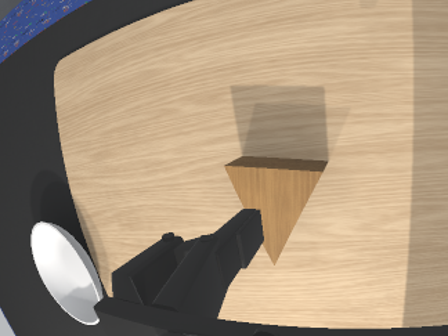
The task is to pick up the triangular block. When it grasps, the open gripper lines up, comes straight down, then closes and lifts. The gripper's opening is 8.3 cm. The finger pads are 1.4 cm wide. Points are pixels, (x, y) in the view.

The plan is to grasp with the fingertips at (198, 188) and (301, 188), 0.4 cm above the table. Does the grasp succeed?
No.
